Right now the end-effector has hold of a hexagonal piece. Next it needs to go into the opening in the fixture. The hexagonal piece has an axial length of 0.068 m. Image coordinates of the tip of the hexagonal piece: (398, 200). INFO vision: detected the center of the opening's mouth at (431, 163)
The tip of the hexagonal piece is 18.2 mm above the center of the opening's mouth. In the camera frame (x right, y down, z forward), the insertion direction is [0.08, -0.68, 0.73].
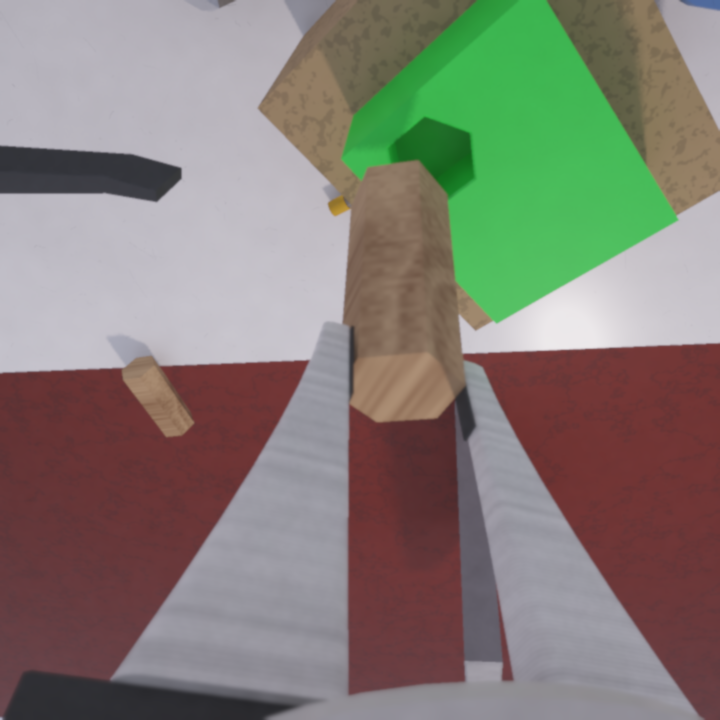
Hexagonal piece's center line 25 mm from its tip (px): (399, 257)
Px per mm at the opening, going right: 3.2
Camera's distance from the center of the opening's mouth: 18.7 cm
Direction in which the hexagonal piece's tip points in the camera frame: [0.02, -0.78, 0.62]
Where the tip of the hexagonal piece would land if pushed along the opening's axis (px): (401, 173)
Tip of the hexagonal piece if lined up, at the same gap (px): (431, 190)
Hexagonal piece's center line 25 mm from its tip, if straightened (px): (394, 246)

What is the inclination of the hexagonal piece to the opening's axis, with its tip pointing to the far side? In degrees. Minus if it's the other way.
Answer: -9

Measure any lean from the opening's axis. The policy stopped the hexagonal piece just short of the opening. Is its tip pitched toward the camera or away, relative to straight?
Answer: Its tip is pitched toward the camera.

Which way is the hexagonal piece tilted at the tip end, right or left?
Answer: Left

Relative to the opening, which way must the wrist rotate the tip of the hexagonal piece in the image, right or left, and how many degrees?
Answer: Right, 3 degrees

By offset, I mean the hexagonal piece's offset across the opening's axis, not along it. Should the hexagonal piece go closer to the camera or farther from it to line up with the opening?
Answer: Closer
